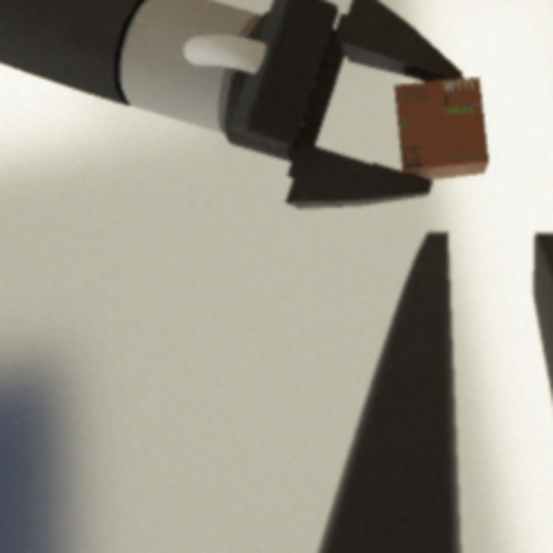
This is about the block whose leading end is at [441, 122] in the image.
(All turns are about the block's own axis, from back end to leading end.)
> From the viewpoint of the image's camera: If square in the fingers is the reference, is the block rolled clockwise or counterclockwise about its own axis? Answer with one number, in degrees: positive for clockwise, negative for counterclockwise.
-22.6
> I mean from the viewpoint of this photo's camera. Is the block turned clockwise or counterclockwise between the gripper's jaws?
counterclockwise
